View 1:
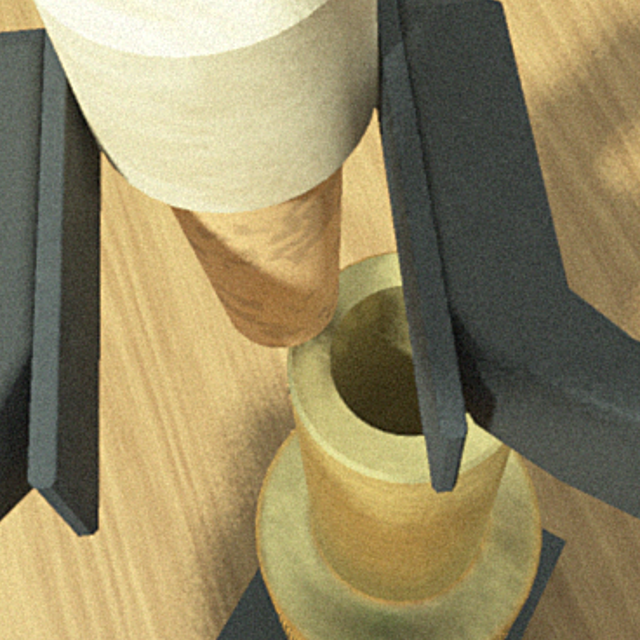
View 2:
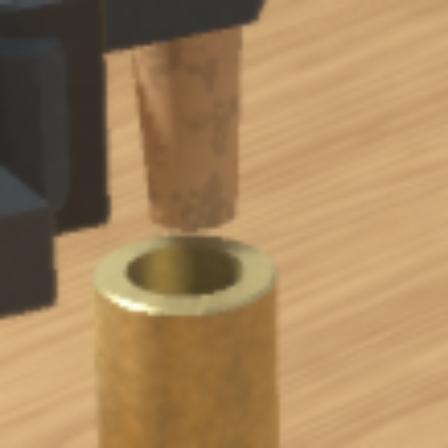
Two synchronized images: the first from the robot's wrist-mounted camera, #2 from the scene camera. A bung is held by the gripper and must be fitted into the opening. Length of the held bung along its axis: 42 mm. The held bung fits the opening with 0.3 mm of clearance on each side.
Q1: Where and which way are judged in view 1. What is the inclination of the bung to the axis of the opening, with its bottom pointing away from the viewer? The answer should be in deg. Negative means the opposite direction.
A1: 1
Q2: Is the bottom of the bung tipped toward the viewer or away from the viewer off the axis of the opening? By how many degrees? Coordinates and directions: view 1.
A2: Away, 1°
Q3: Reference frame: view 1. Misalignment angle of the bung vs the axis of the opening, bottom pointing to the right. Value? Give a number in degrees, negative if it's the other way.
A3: 1
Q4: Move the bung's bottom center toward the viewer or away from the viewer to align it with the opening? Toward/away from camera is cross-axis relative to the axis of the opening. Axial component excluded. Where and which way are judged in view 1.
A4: Toward
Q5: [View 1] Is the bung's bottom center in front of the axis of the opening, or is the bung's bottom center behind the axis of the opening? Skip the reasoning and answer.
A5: Behind
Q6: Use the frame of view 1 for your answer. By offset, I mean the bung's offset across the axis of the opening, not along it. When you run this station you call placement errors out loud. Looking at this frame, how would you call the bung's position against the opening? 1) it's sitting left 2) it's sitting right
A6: 1
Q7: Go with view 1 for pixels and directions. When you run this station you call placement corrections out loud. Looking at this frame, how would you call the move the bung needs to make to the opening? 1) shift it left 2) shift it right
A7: 2
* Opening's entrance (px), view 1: (409, 358)
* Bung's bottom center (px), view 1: (281, 293)
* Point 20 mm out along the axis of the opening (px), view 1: (417, 229)
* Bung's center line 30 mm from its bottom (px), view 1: (227, 58)
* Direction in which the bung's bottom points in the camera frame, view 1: [0.03, 0.52, 0.86]
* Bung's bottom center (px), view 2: (193, 214)
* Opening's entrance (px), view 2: (185, 271)
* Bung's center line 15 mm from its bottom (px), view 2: (187, 66)
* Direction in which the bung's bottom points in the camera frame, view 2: [0.04, 0.83, 0.56]
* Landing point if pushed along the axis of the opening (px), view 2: (194, 226)
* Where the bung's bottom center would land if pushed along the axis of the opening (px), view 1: (282, 300)
